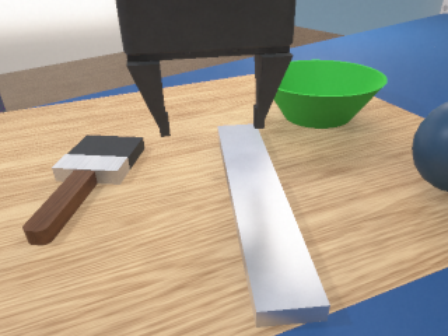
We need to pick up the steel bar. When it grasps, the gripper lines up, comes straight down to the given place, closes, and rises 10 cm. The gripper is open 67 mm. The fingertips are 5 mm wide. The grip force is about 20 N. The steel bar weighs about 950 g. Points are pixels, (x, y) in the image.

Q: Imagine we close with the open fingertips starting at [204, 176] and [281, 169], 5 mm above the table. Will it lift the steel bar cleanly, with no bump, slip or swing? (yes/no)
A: no
